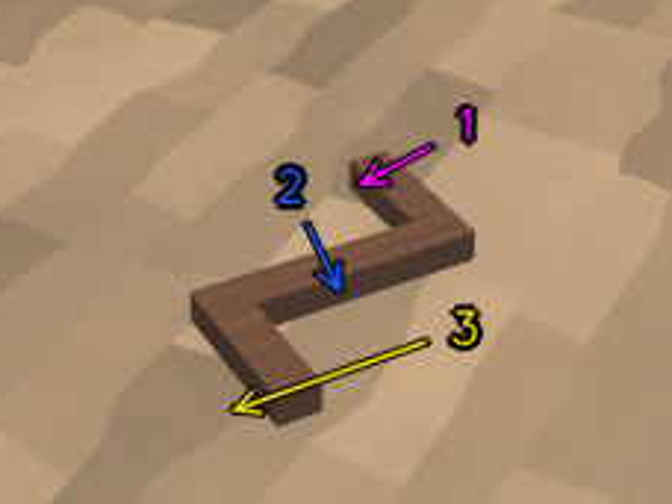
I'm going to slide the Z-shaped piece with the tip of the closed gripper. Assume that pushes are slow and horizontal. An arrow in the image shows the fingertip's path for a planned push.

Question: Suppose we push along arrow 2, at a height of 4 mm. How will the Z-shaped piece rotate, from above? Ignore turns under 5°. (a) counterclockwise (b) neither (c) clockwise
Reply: b
